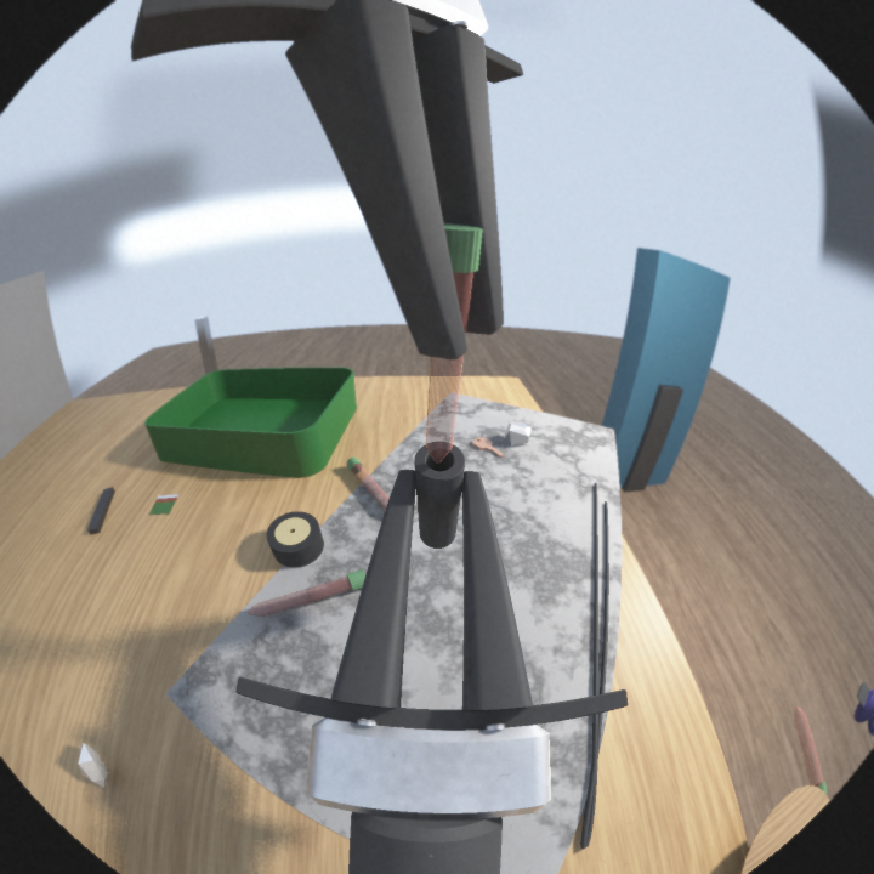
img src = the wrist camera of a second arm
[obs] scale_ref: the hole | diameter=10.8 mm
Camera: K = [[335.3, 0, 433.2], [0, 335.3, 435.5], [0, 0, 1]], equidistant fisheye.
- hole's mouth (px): [439, 459]
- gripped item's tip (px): [437, 461]
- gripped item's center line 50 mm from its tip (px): [448, 339]
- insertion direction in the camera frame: [0.00, 0.68, 0.73]
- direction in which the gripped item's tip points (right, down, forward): [-0.06, 0.74, 0.68]
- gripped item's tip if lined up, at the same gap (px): [439, 458]
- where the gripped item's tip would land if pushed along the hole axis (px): [437, 462]

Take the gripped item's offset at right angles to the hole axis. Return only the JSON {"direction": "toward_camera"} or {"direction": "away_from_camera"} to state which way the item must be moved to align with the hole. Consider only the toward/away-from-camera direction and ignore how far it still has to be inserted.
{"direction": "away_from_camera"}

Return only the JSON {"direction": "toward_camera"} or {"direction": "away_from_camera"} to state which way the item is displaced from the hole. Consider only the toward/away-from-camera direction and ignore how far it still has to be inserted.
{"direction": "toward_camera"}

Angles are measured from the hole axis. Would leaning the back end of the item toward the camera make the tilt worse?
No

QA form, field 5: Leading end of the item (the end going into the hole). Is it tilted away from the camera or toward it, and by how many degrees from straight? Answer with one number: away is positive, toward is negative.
-5°

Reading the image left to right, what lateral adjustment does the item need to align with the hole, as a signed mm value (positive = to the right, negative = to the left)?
+1 mm

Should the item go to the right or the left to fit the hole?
It should go to the right.

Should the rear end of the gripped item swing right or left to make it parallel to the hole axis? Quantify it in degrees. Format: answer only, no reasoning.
left, 3 degrees

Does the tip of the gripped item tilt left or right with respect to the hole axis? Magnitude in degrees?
left, 3 degrees
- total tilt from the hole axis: 6 degrees
